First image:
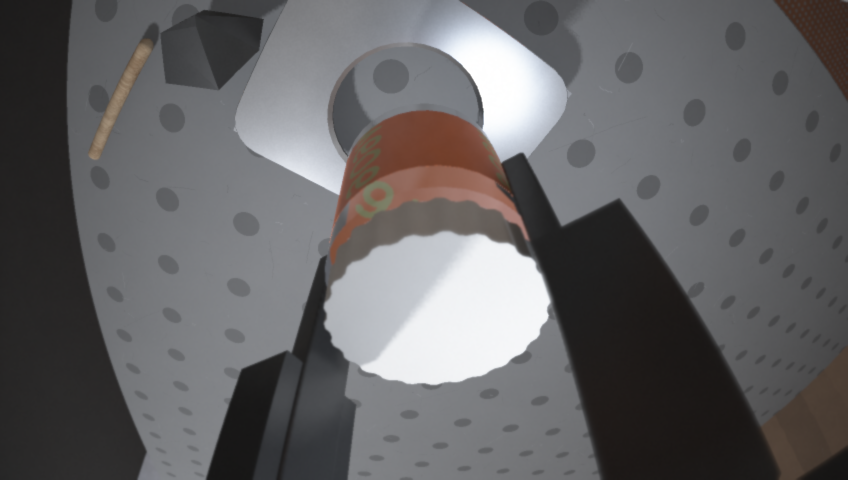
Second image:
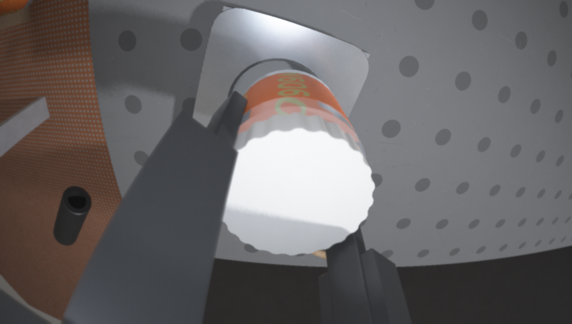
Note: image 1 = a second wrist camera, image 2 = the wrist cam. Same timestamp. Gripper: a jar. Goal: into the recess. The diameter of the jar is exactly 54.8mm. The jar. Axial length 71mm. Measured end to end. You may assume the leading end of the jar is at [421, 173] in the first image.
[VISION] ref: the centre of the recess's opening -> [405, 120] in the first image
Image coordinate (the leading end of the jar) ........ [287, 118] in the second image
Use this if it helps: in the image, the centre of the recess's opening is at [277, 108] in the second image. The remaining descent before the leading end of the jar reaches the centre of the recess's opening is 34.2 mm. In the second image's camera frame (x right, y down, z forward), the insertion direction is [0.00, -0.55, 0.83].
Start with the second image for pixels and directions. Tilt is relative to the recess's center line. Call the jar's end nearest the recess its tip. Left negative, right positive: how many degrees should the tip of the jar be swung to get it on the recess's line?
2°
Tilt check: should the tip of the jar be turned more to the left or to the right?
right
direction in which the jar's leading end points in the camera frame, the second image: [-0.03, -0.52, 0.85]
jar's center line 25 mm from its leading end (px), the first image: [426, 211]
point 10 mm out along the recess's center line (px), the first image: [405, 127]
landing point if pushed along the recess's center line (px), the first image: [419, 138]
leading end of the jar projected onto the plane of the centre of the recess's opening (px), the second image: [287, 96]
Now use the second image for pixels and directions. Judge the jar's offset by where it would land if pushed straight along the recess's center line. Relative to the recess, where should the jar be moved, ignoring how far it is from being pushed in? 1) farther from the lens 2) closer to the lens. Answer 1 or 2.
1
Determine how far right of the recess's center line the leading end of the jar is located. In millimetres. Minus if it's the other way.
7
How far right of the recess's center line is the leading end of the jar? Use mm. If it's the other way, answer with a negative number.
7
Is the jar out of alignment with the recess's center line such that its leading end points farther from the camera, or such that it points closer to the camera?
farther
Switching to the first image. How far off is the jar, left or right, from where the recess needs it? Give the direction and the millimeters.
6 mm right
